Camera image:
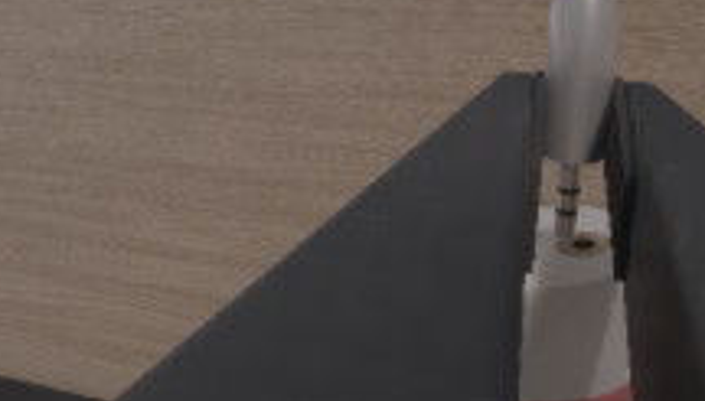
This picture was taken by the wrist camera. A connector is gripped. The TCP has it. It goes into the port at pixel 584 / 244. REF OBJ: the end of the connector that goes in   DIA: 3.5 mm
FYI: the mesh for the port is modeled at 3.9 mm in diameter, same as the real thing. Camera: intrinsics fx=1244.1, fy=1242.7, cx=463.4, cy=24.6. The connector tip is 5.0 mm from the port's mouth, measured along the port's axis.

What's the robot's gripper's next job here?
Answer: Swing the connector's rear end 10 degrees to the left, pivoting on its tip. Move the connector 3 mm to the right and 7 mm away from the viewer. Then guide it straight in.
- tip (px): (564, 237)
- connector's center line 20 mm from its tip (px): (575, 115)
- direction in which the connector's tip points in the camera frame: [-0.06, 0.96, 0.27]
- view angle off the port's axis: 64 degrees
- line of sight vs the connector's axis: 65 degrees
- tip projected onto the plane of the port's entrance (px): (567, 266)
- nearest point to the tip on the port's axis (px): (581, 216)
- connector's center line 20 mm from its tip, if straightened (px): (552, 115)
